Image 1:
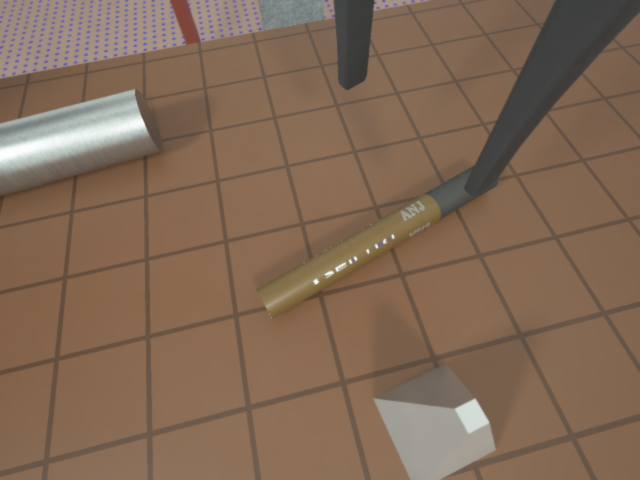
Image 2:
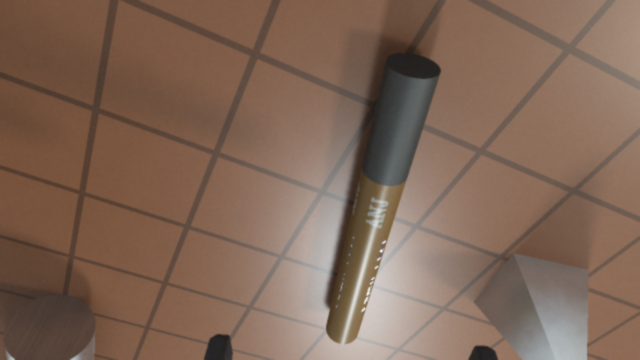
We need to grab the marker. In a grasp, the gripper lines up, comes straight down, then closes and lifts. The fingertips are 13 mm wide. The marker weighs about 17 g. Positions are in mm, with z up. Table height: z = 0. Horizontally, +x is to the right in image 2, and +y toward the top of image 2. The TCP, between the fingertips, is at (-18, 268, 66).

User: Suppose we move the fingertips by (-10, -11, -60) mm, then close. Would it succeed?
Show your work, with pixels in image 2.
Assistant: Open fingertips: (235, 220) and (404, 227)
Their height above the table: 6 mm
Way in: clear.
The fingers overlap it by 10 mm from their tips.
Width at the pads: 15 mm
Once gripped, the pads press on it head-on.
Weight: about 17 g
Center of mass: (369, 229), 0 mm horizontally from the middle of where it's gripped
The pads can hold that.
Answer: Yes
